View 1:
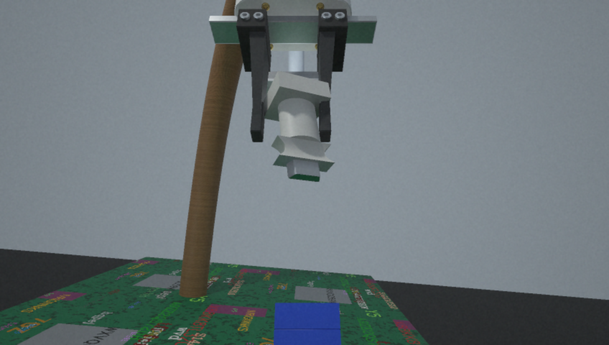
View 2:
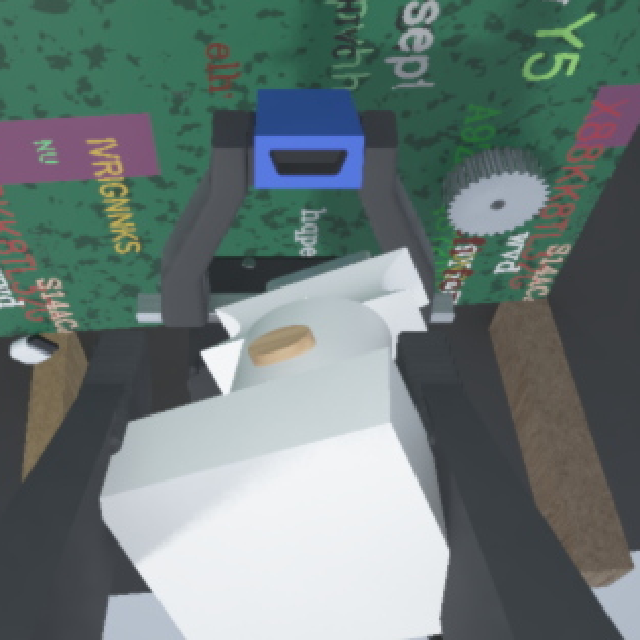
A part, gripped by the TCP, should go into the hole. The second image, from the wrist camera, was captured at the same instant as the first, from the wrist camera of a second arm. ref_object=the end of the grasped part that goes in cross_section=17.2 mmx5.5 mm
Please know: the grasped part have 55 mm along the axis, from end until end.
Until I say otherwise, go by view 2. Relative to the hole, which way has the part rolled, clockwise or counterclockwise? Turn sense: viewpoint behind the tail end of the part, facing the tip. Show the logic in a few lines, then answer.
Across its tip, its midline runs from (276, 294) to (371, 263)
Matched to the hole, that would run from (272, 276) to (374, 282)
So it's rolled about 24° counterclockwise
Answer: Counterclockwise
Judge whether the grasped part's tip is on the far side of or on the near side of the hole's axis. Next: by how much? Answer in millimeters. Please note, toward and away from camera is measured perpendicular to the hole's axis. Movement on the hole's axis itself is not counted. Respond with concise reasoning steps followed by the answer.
View 2: tip at (323, 279), hole at (308, 162)
View 1: tip at (306, 177), hole at (307, 306)
Let g be the gap along the axis, d the offset away from view 2's camera, and s the offset to the right in view 2
s ≈ 0.2 mm
In view 2 it looks 18.2 mm out along the axis: 0.36 g + 0.93 d = 18.2
In view 1 it looks 58.8 mm out along the axis: 0.98 g + 0.18 d - 0.02 s = 58.8
Solving: g = 60.7 mm, d = -3.9 mm
Answer: 3.9 mm to the near side
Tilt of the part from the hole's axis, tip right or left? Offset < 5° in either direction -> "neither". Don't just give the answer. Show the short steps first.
Tip at (323, 279)
50 mm back along its center line: (294, 520)
If it were straight, that would be at (351, 522)
The difference has a component of 56.5 px left
At about 9.89 px/mm, that's 56.5 / 9.89 = 5.7 mm
Its tail end leans asin(5.7 / 50) = 7° that way, so its tip points right
Answer: Right
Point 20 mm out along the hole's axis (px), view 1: (306, 256)
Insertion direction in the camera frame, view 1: [0.00, 0.86, -0.51]
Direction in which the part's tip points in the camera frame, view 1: [0.11, 0.85, -0.51]
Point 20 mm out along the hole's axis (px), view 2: (312, 198)
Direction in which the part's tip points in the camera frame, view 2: [0.11, -0.48, 0.87]
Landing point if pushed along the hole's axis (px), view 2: (307, 146)
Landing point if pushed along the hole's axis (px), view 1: (306, 307)
